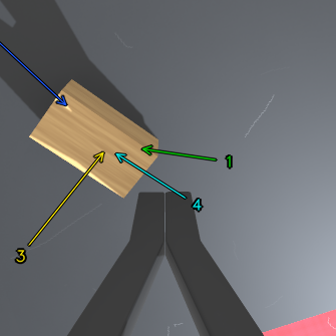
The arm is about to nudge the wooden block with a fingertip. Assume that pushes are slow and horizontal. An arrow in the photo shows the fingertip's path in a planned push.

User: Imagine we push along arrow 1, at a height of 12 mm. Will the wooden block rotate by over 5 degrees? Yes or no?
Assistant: No

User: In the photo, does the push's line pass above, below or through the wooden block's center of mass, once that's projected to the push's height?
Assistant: Through it

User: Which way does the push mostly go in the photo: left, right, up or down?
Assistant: left

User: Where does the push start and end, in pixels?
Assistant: From (215, 159) to (143, 149)
